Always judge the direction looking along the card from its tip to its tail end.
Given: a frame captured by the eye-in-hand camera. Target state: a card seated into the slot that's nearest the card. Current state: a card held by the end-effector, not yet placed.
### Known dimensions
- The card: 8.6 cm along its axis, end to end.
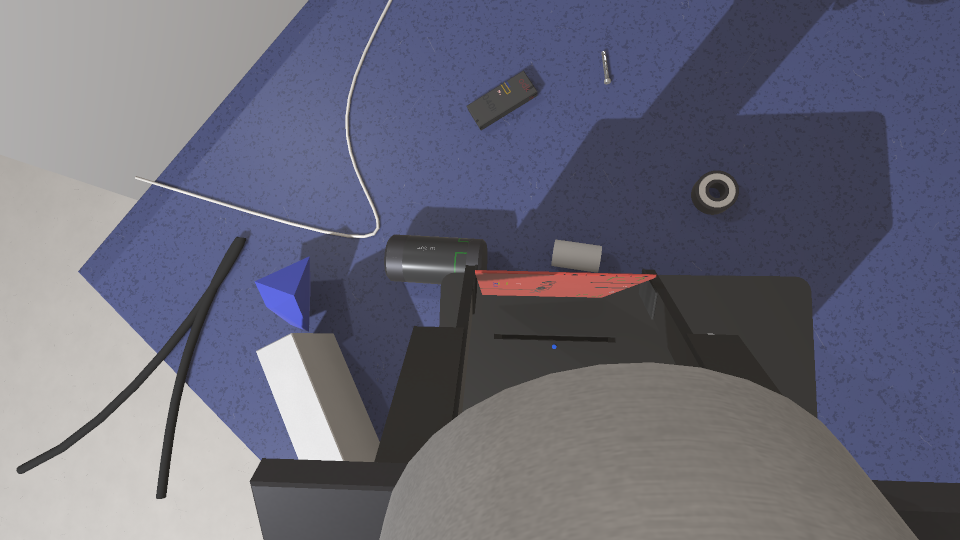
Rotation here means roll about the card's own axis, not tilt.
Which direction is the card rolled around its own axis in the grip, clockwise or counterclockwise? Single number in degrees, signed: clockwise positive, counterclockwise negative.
0.0
